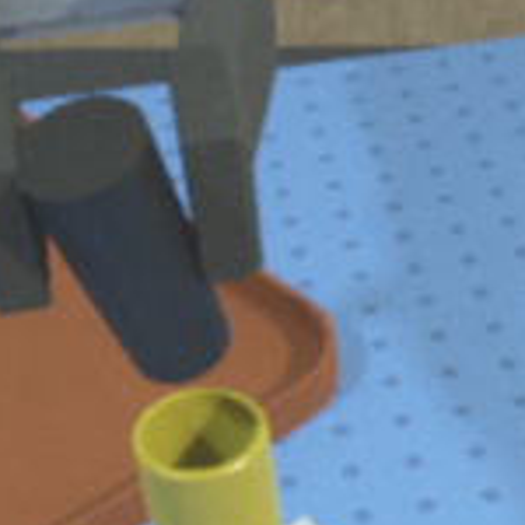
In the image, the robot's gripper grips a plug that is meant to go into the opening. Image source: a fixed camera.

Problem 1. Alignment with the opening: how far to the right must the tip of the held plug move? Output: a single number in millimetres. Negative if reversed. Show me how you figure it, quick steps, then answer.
Lower end at [181, 343], opening at [199, 430]
Gap along the axis ≈ 18.2 mm
Pushed straight in, it lands at [196, 423]
Its miss has a component of 1.6 px to the left
Scale that way ≈ 5.63 px/mm
Offset = 1.6 / 5.63 = 0.3 mm
So: 0.3
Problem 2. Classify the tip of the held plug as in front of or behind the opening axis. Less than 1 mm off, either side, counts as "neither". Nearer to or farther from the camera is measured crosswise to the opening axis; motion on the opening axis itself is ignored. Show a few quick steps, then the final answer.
Lower end at [181, 343], opening at [199, 430]
Gap along the axis ≈ 18.2 mm
Pushed straight in, it lands at [196, 423]
Its miss has a component of 7.9 px away from the viewer
Scale that way ≈ 3.7 px/mm
Offset = 7.9 / 3.7 = 2.1 mm
So: behind
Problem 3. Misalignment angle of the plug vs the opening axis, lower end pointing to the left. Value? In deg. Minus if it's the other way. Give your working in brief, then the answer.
Lower end at [181, 343]
30 mm back along its center line: [117, 220]
If it were straight, that would be at [152, 191]
The difference has a component of 39.5 px to the left
At about 6.54 px/mm, that's 39.5 / 6.54 = 6.0 mm
Its rear end leans asin(6.0 / 30) = 12° that way, so its lower end points to the right
So: -12
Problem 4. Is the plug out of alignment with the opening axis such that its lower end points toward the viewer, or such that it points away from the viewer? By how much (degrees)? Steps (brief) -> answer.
If it were straight, the plug would be seen about 52° from end-on
It's seen about 44° from end-on
Its rear end leans 52 - 44 = 8° toward the viewer, so its lower end points away from the viewer
So: away, 8 deg
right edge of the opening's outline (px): [256, 420]
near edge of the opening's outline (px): [207, 469]
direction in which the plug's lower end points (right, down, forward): [0.20, 0.50, 0.84]
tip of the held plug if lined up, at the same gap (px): [184, 351]
